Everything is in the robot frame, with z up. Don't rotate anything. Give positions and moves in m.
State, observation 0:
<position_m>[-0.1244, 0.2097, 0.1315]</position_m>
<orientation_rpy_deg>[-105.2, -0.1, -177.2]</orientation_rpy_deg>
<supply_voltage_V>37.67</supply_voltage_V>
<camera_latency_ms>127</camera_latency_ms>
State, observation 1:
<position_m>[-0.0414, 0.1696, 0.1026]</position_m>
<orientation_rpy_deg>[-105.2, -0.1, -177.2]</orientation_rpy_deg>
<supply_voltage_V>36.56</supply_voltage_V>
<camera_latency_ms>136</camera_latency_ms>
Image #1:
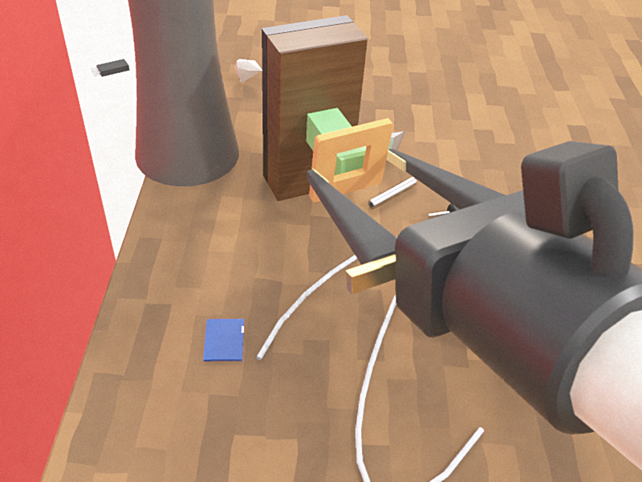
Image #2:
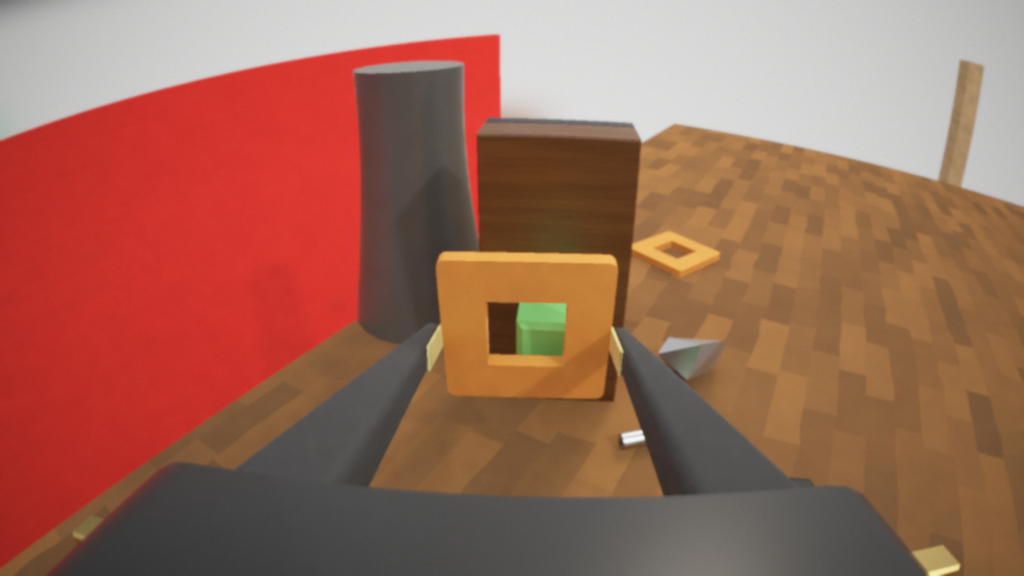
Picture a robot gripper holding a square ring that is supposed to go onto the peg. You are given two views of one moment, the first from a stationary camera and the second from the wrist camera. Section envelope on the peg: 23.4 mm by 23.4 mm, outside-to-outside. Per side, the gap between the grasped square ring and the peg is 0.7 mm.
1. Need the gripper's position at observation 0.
[-0.1244, 0.2097, 0.1315]
